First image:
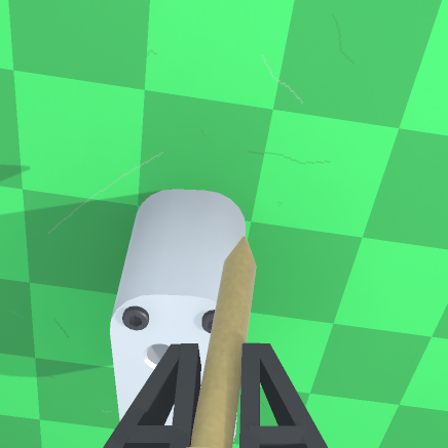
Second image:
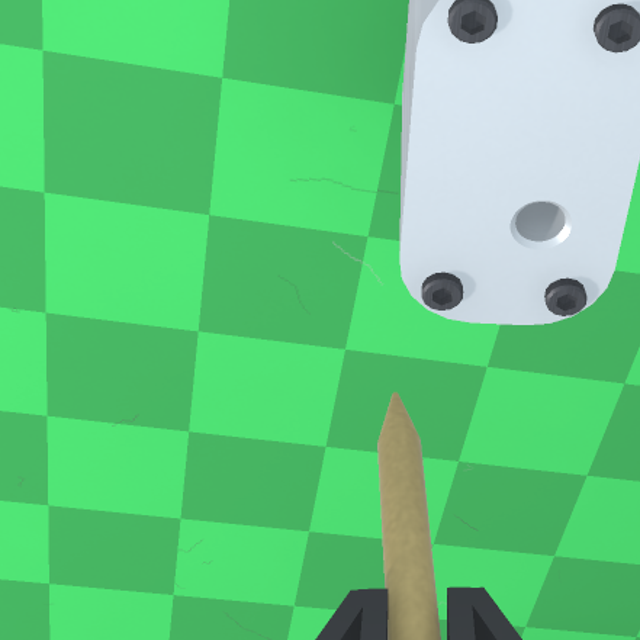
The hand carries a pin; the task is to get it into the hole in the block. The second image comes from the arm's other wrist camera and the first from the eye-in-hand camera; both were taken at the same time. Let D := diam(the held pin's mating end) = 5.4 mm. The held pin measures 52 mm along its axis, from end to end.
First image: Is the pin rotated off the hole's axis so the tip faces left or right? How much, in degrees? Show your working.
Tip at (244, 238)
30 mm back along its center line: (225, 358)
If it were straight, that would be at (240, 354)
The difference has a component of 14.4 px left
At about 6.98 px/mm, that's 14.4 / 6.98 = 2.1 mm
Its tail end leans asin(2.1 / 30) = 4° that way, so its tip points right
Final answer: 4° right
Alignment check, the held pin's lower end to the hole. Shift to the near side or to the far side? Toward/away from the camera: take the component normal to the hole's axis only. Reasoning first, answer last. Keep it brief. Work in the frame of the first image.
The first image: tip at (244, 238), hole at (160, 357)
The second image: tip at (395, 394), hole at (541, 225)
Let g be the gap along the axis, d the offset away from the first image's camera, and s the offset to the right in the first image
s ≈ 13.3 mm
In the first image it looks -22.5 mm out along the axis: 0.68 g + 0.73 d - 0.05 s = -22.5
In the second image it looks 18.5 mm out along the axis: 0.63 g - 0.73 d - 0.27 s = 18.5
Solving: g = 0.2 mm, d = -30.1 mm
Final answer: far side
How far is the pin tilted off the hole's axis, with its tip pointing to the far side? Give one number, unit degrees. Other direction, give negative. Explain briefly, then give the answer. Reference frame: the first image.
If it were straight, the pin would be seen about 33° from end-on
It's seen about 34° from end-on
Its tail end leans 34 - 33 = 1° to the far side, so its tip points to the near side
Final answer: -1
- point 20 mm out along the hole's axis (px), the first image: (149, 430)
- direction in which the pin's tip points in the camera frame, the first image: [0.13, -0.73, 0.67]
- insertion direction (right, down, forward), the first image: [0.06, -0.72, 0.69]
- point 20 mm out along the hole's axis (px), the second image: (563, 350)
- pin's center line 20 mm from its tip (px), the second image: (405, 526)
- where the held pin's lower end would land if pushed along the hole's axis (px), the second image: (395, 393)
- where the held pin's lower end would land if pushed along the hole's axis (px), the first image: (244, 237)
